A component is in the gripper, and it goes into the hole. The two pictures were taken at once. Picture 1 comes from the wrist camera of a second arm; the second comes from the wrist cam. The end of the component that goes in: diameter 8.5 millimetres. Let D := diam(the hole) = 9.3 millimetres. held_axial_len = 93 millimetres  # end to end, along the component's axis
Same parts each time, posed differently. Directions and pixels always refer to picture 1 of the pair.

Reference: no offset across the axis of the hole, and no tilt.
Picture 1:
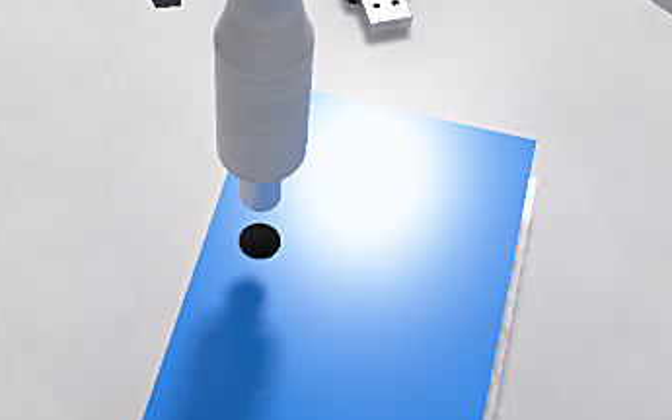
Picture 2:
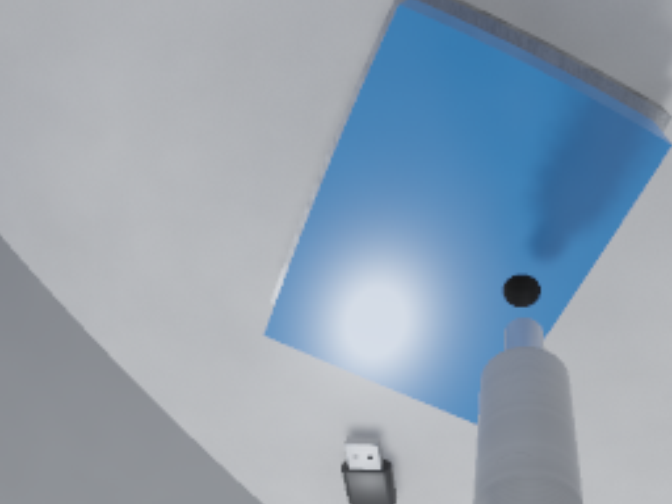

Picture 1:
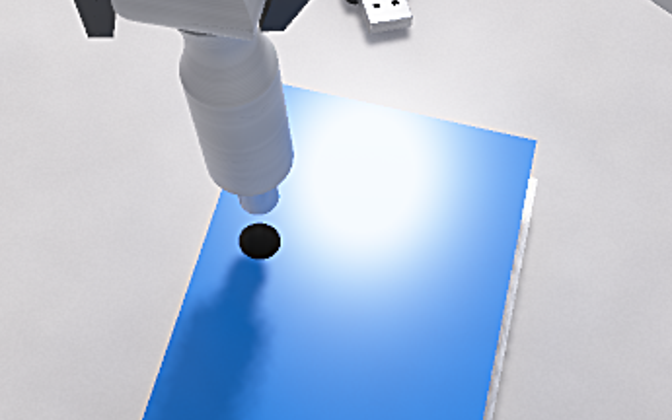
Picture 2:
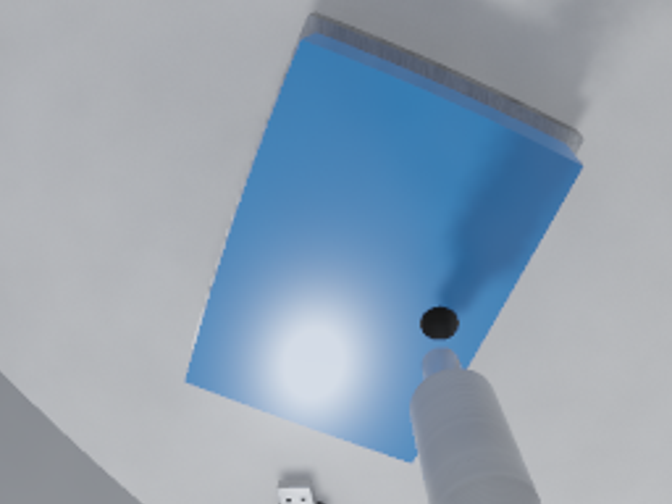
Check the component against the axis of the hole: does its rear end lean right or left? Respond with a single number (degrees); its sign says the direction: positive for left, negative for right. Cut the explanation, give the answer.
+6
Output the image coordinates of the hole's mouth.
(259, 241)

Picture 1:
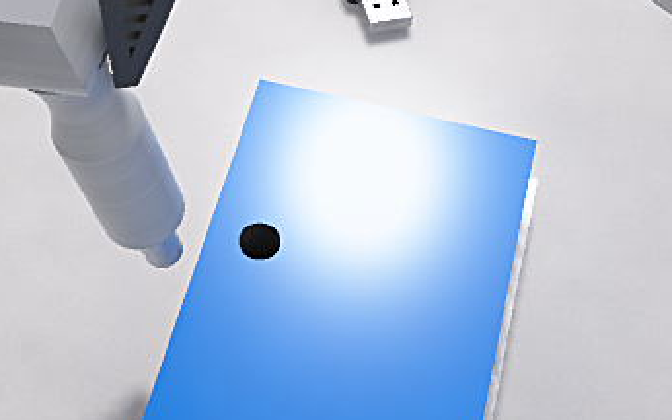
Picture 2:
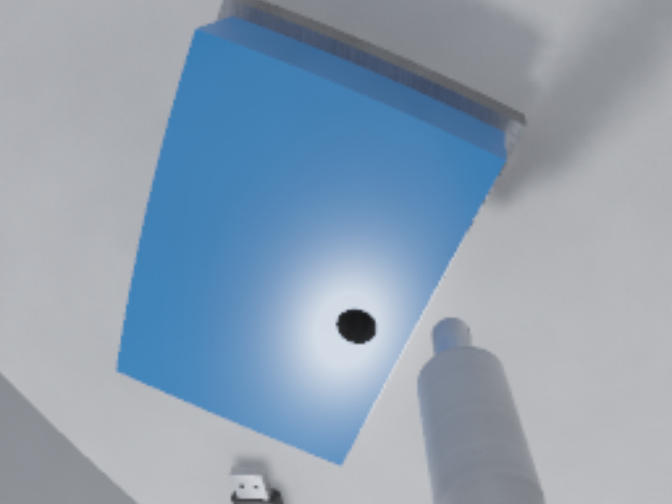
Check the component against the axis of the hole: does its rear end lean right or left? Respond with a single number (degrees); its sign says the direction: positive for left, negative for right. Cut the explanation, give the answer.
+11
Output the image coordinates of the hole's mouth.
(259, 241)
